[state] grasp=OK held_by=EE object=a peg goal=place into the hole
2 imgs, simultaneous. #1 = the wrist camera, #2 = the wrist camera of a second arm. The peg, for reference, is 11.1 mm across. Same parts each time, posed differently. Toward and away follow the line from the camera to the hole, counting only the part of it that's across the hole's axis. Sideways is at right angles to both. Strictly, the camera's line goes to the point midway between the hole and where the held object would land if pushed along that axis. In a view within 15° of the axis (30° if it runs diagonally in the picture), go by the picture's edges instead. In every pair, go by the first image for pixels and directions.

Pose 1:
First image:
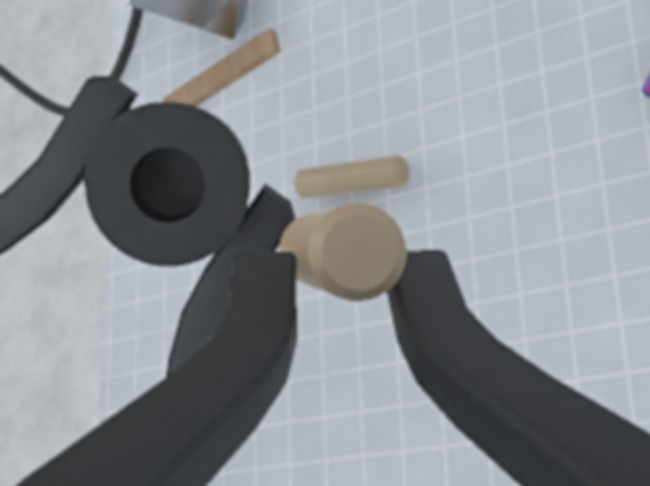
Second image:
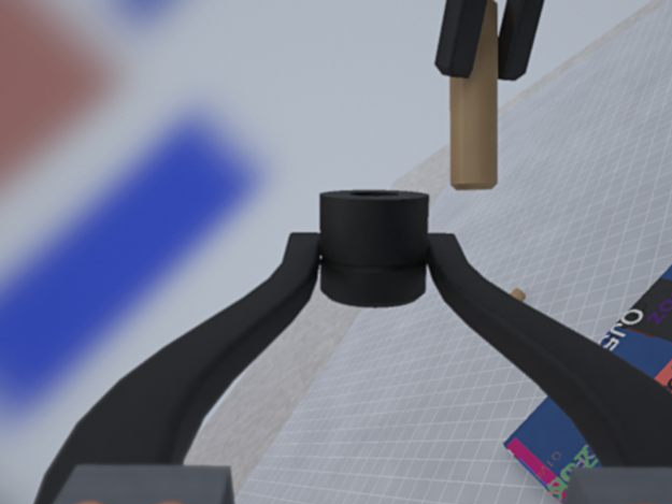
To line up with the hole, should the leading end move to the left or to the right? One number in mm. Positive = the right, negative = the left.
-22.6
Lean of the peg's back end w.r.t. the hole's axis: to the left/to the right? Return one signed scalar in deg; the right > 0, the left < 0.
+2.9
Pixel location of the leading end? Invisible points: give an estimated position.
(315, 249)

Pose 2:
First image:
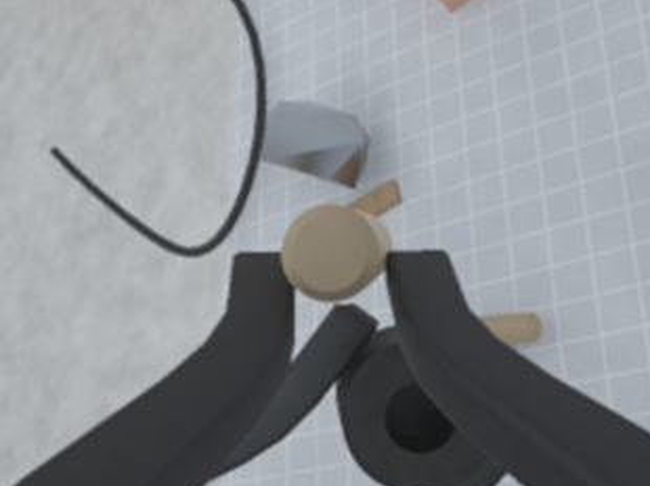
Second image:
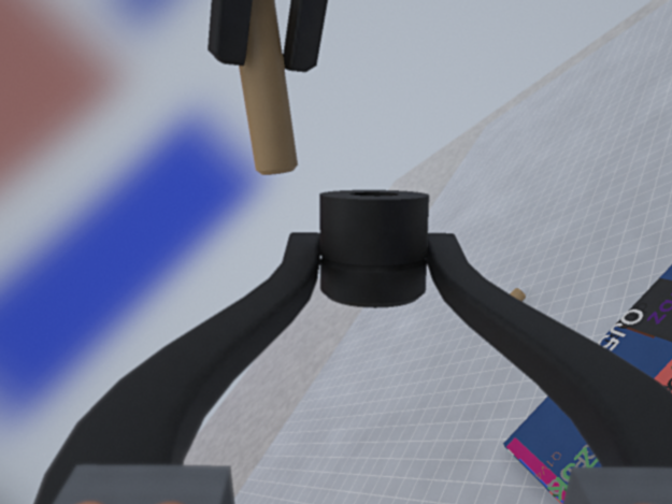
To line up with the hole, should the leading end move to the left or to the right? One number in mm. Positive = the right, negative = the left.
+10.5
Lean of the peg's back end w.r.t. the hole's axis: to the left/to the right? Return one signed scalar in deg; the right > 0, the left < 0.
-7.8
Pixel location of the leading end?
(357, 247)

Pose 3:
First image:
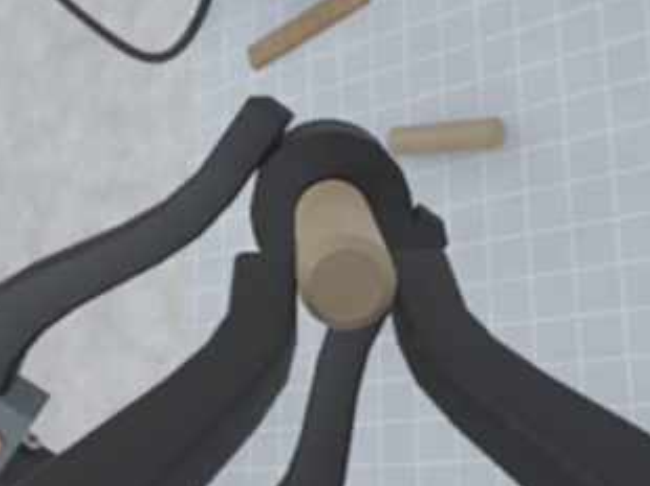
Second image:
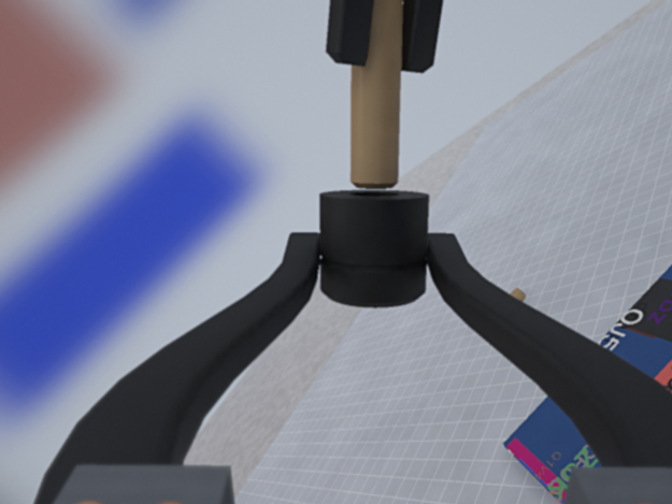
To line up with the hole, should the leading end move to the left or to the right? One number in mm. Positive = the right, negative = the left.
0.0
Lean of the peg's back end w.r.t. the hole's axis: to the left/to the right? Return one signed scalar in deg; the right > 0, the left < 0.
0.0
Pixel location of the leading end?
(331, 215)

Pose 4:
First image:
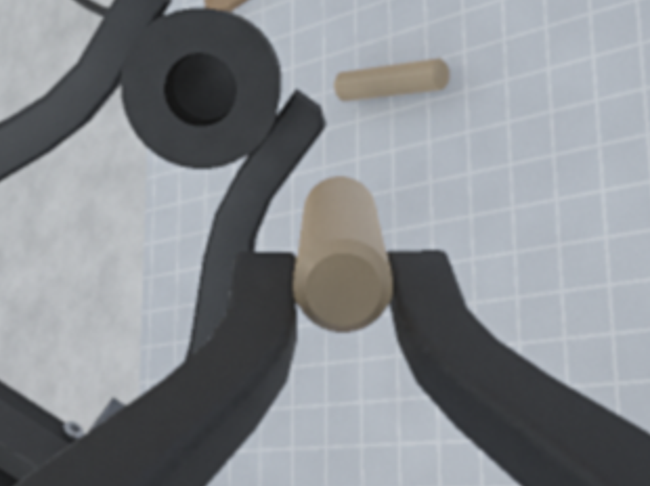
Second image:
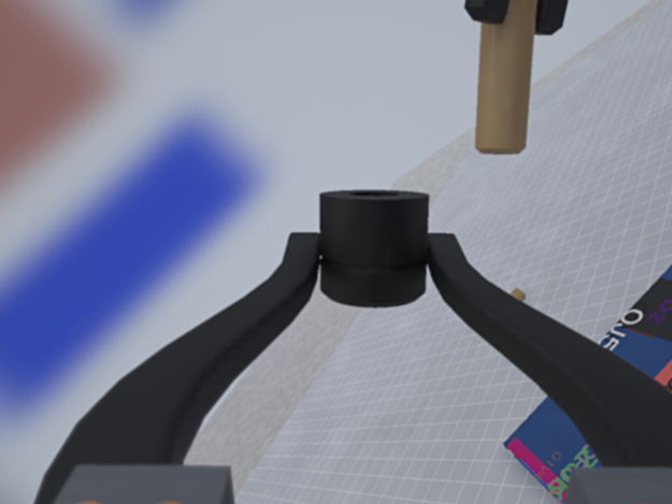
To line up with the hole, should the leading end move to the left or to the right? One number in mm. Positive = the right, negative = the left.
-21.9
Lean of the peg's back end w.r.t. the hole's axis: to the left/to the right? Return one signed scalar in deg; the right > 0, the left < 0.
-1.7
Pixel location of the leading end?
(339, 210)

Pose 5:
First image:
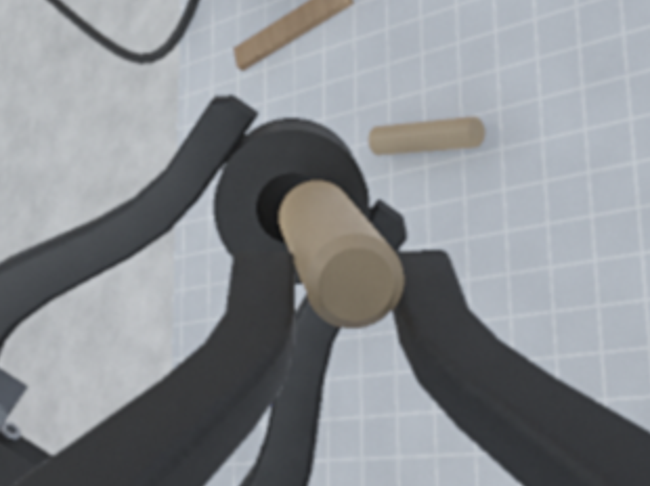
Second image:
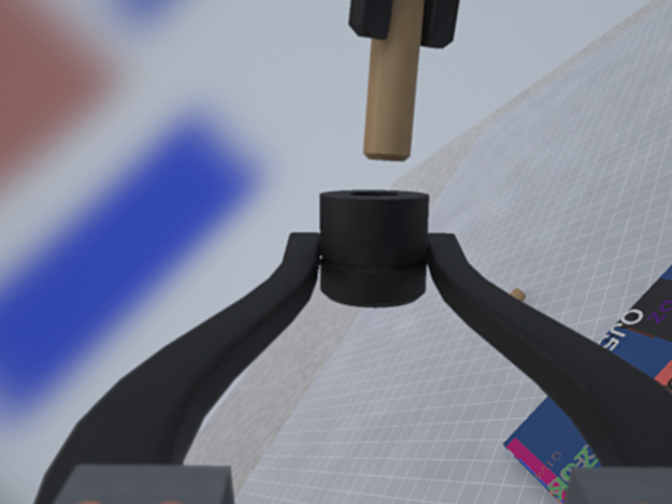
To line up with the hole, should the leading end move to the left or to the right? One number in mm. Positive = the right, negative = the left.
-3.6
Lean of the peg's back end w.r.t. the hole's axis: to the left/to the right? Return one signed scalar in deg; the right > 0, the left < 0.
+4.7
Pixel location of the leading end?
(315, 215)

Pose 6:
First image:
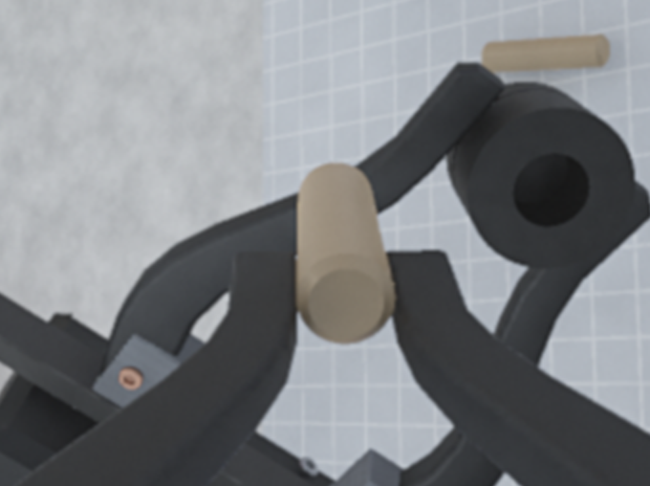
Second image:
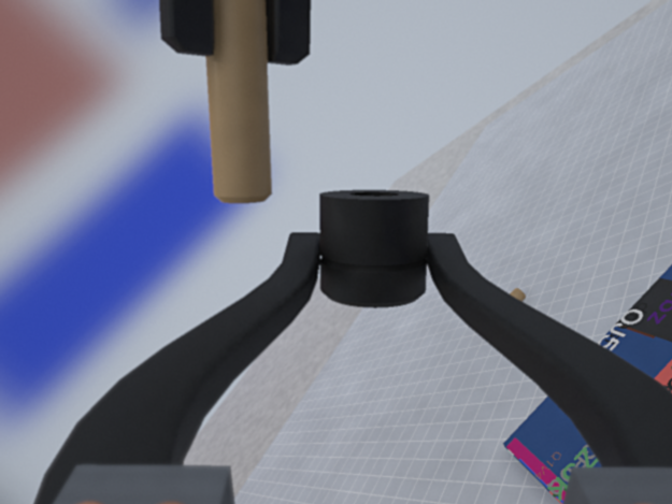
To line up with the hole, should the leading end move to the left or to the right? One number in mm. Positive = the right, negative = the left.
+29.0
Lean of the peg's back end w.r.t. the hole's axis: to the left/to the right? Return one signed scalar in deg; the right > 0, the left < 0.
-0.7
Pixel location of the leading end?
(334, 195)
